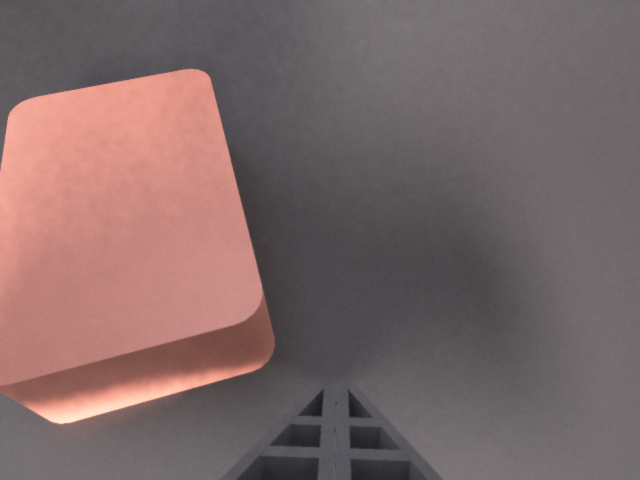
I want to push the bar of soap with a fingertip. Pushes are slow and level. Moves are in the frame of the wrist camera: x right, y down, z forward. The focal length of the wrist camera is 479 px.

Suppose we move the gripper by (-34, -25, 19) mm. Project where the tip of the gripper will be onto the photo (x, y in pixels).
(193, 277)

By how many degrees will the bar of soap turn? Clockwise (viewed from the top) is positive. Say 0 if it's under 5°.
0

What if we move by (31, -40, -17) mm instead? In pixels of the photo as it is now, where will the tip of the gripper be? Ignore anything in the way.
(518, 208)
